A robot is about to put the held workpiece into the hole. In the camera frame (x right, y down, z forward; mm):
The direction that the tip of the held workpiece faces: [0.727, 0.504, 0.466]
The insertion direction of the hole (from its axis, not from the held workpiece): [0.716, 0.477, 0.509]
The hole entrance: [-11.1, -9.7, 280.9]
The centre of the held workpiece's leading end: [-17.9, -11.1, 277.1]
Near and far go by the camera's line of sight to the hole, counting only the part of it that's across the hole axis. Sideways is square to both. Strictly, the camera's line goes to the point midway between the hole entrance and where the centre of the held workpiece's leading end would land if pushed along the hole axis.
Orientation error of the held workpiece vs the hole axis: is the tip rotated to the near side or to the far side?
Near side

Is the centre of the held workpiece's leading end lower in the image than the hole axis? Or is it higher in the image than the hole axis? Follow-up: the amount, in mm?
Lower, 2.6 mm

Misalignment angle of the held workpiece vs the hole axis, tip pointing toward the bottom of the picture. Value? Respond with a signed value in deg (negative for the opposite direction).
1
